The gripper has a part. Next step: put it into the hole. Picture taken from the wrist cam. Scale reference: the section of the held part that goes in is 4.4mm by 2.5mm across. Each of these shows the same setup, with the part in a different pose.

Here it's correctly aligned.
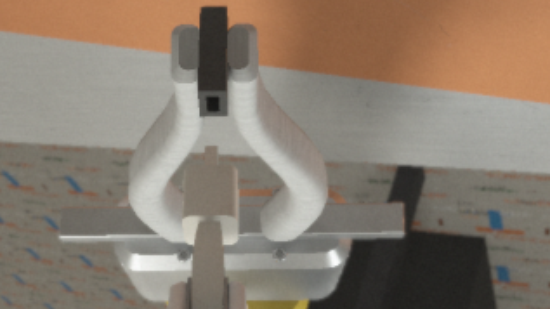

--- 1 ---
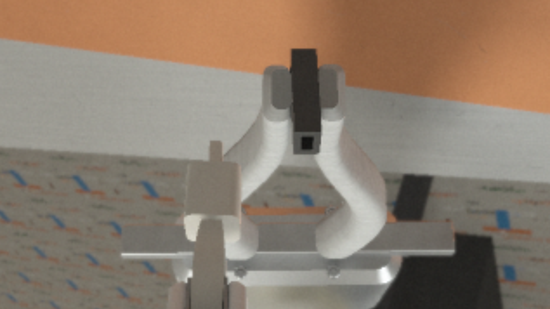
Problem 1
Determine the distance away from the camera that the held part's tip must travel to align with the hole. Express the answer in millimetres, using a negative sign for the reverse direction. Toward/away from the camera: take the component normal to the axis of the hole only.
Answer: 14

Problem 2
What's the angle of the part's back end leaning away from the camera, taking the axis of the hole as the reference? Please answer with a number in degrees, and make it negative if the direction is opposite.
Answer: 3
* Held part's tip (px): [216, 147]
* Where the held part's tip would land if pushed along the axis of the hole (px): [217, 101]
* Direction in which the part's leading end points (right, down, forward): [0.03, -0.90, 0.44]

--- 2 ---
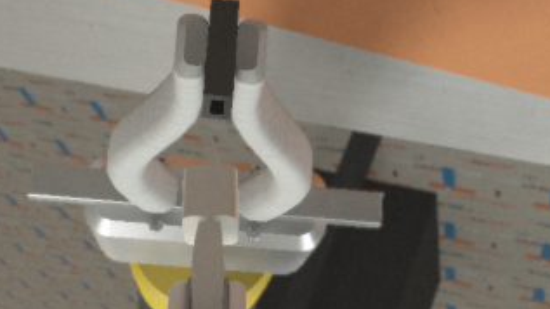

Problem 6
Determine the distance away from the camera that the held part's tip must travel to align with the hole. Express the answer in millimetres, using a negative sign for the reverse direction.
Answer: -5

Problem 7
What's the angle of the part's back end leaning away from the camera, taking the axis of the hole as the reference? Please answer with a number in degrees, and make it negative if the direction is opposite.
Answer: -5
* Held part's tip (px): [211, 152]
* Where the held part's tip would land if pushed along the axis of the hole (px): [214, 122]
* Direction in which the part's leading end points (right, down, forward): [0.00, -0.87, 0.48]

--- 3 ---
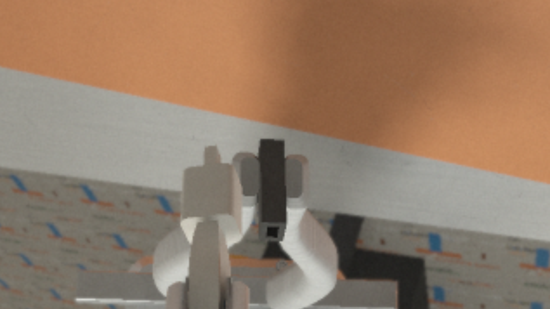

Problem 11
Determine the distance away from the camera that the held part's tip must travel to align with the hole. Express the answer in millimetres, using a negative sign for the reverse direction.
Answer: 30

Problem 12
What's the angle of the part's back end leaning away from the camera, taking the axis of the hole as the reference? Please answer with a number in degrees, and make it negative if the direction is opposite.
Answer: 0
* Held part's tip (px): [213, 152]
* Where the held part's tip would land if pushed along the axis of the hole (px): [213, 149]
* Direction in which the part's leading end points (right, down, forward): [0.00, -0.87, 0.48]

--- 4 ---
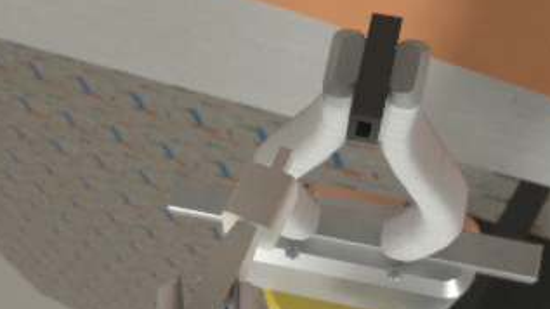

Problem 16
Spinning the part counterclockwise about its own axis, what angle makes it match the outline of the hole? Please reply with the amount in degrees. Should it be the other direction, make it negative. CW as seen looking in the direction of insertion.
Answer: 0

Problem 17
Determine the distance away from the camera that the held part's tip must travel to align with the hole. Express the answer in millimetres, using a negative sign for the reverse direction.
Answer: -11

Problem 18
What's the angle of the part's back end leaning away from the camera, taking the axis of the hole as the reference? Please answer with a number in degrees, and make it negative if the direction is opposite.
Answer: 3
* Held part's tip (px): [286, 153]
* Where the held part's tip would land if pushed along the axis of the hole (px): [288, 149]
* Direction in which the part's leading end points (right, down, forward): [0.41, -0.84, 0.35]

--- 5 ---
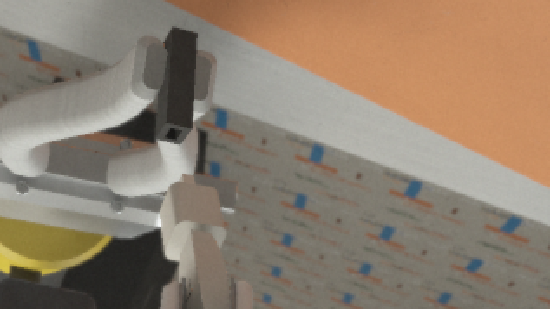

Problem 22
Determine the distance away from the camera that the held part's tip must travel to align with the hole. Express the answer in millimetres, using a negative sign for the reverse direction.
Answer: 3

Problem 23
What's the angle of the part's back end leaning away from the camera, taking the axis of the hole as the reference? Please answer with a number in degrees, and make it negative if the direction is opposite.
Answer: -25
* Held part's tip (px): [184, 182]
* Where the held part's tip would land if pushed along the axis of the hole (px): [187, 127]
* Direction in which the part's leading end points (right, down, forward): [-0.16, -0.72, 0.68]
